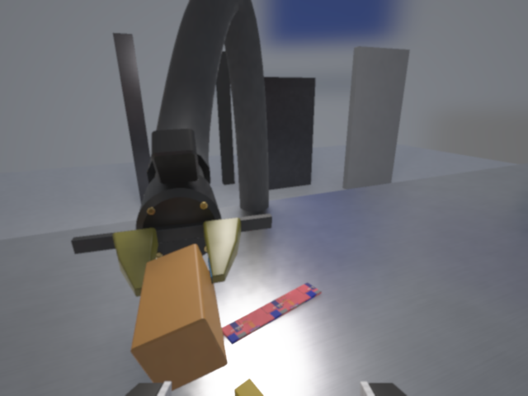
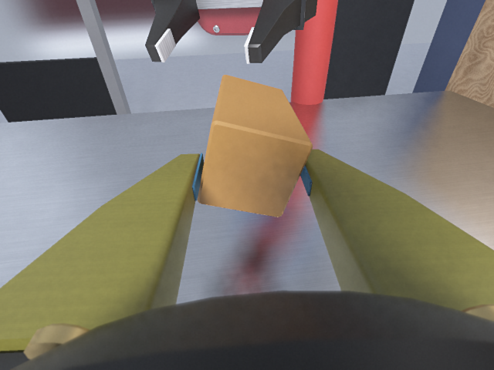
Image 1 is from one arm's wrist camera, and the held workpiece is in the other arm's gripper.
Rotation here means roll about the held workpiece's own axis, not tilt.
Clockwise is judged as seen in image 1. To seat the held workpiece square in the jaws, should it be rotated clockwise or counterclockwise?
Clockwise
